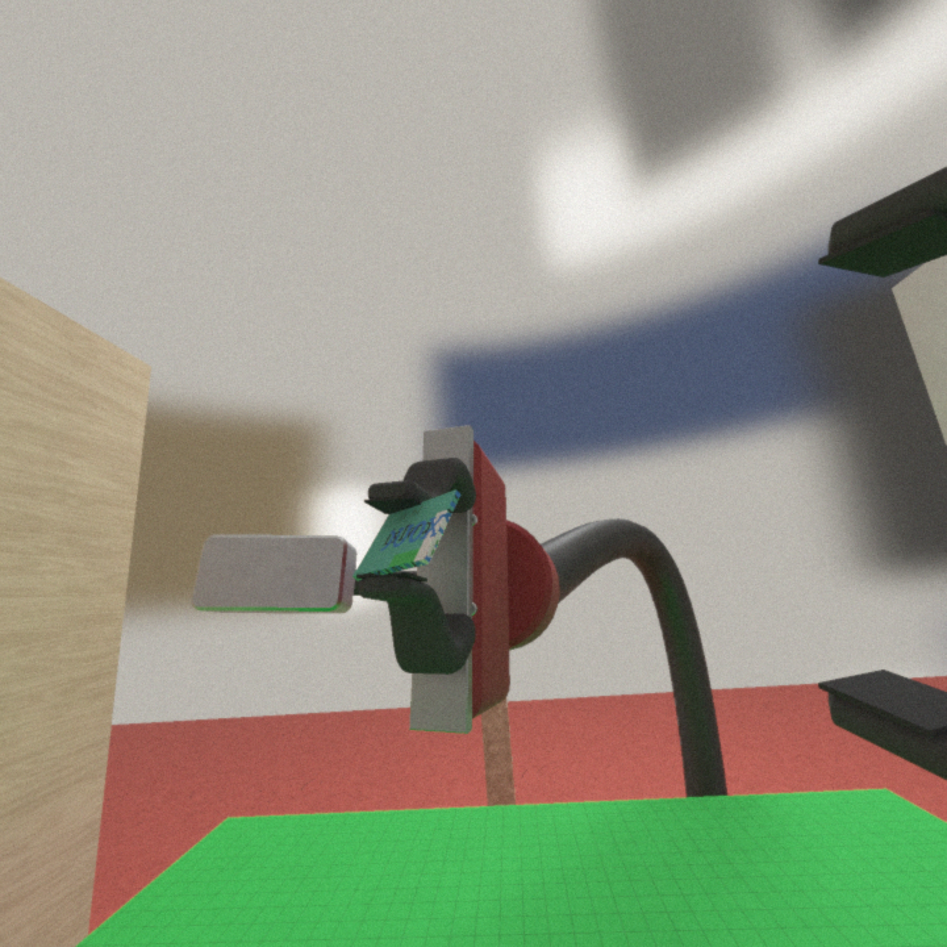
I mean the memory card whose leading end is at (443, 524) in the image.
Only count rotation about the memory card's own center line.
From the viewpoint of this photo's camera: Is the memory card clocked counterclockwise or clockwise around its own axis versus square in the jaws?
Clockwise

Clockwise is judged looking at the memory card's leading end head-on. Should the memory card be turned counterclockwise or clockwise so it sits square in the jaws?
Counterclockwise

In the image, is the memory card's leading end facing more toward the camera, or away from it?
Toward
